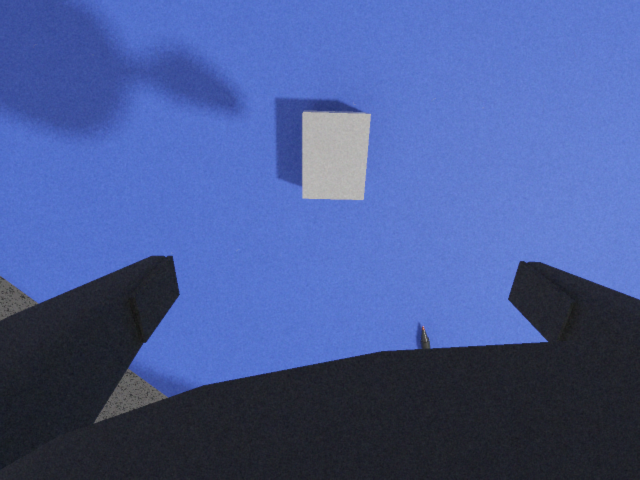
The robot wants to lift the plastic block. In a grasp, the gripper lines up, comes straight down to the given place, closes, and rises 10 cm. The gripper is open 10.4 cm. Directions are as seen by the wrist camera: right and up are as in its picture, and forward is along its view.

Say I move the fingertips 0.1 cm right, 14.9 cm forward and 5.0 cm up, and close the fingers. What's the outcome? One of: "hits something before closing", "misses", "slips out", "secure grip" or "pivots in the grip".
secure grip

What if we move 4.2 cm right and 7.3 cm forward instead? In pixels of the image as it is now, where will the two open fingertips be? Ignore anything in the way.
(317, 260) and (508, 263)

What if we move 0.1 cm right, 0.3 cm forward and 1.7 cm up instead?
(184, 218) and (509, 224)

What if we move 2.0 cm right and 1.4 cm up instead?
(240, 229) and (575, 235)

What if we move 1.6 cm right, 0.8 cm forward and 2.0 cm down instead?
(235, 334) and (544, 337)

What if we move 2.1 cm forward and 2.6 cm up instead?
(202, 198) and (478, 204)

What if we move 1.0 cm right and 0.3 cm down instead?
(208, 285) and (543, 290)
